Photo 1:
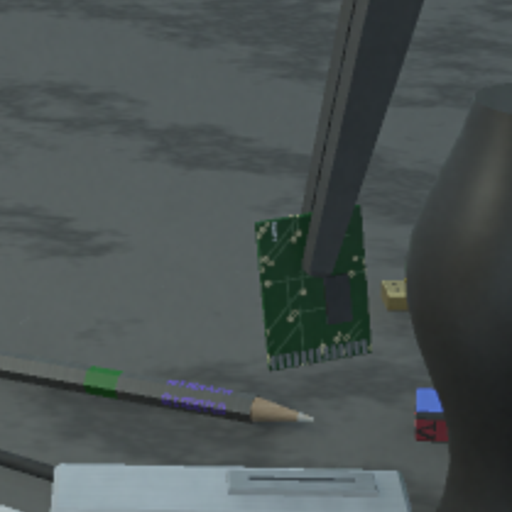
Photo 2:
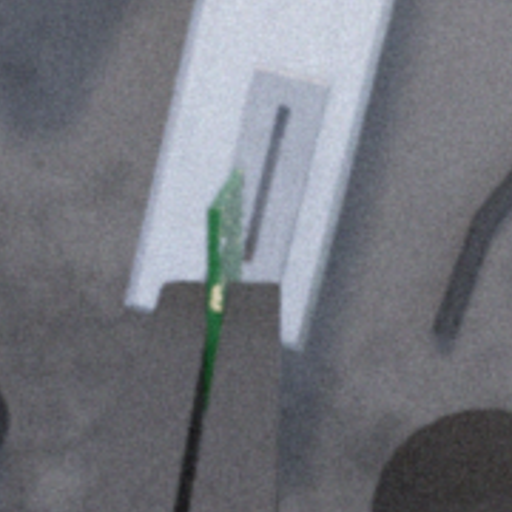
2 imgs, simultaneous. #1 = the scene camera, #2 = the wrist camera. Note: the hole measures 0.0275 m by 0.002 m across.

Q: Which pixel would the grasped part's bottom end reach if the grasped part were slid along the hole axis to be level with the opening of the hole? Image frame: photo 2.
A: (260, 203)
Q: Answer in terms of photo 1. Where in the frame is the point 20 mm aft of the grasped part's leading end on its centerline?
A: (314, 287)
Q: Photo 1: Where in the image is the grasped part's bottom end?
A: (320, 361)
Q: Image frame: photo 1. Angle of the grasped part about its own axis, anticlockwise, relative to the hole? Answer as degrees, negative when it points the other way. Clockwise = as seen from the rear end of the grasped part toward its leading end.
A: 13
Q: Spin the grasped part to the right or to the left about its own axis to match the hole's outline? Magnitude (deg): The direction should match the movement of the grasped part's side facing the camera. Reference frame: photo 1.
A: 13° left
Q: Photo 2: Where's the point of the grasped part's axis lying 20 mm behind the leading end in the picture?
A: (226, 293)
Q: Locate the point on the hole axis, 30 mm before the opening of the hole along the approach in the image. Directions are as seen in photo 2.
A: (246, 237)
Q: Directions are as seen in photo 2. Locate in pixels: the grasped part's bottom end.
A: (237, 264)
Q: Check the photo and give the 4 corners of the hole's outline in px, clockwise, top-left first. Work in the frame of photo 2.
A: (278, 104), (291, 107), (252, 265), (239, 262)
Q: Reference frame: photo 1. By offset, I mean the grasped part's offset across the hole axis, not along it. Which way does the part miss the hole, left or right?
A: right
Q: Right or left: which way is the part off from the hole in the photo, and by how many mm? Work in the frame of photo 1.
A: Right, 3 mm
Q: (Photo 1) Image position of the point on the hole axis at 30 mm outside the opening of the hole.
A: (307, 371)
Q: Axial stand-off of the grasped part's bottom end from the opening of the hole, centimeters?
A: 3.3 cm
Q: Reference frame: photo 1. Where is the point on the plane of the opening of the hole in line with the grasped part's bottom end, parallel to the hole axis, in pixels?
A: (314, 479)
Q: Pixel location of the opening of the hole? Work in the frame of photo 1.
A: (301, 479)
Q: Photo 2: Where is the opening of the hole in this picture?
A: (265, 185)
